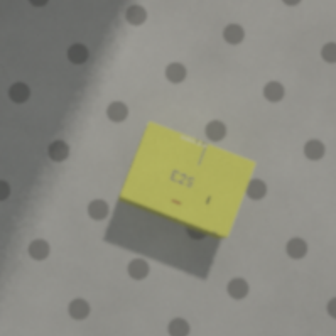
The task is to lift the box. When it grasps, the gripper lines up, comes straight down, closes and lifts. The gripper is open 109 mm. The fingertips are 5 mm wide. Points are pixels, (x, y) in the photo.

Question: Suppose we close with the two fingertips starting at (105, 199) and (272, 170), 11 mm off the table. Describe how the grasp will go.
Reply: It's held firmly, and lifts cleanly.
